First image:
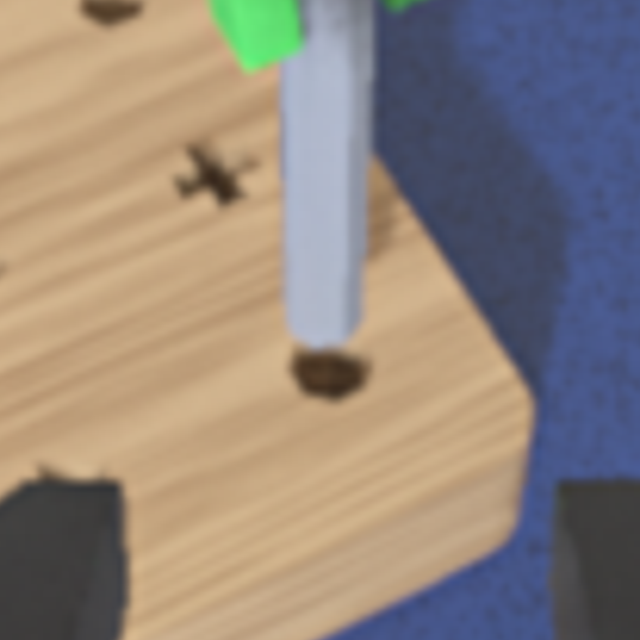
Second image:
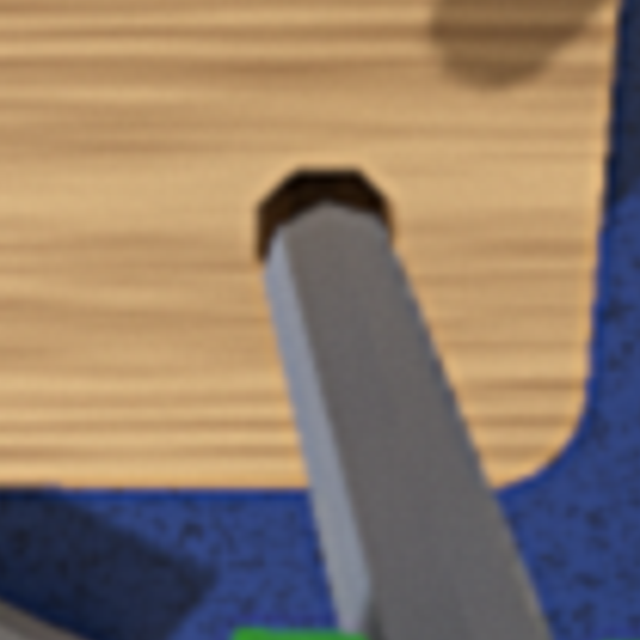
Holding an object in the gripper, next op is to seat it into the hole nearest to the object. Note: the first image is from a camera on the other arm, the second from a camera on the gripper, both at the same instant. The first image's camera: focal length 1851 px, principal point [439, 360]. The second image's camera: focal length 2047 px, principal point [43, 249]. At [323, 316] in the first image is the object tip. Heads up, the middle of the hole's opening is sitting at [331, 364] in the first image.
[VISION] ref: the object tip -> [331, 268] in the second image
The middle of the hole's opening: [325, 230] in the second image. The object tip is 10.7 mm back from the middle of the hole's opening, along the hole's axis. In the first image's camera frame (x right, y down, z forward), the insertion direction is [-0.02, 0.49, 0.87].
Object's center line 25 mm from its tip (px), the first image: [324, 198]
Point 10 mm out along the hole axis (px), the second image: [331, 282]
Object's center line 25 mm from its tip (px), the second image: [375, 409]
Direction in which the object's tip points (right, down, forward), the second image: [0.02, -0.37, 0.93]
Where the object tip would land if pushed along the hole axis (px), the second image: [325, 213]
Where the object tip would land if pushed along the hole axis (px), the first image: [325, 355]
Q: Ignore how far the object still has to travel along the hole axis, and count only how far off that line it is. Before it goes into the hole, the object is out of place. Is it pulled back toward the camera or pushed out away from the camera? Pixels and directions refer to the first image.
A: Pushed out
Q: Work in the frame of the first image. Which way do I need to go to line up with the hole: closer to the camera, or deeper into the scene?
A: Closer to the camera.
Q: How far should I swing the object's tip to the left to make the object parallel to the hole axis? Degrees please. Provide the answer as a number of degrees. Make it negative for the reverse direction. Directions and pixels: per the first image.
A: -2
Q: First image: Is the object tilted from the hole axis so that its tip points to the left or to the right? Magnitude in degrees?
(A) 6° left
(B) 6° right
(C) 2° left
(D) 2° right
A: C
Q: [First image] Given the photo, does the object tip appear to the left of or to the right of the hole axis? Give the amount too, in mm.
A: Left, 1 mm
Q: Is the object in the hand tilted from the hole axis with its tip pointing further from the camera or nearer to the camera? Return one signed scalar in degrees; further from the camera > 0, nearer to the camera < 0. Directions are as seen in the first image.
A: -4
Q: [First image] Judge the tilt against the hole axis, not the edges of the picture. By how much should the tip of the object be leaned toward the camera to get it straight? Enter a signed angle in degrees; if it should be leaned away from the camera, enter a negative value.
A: -4°
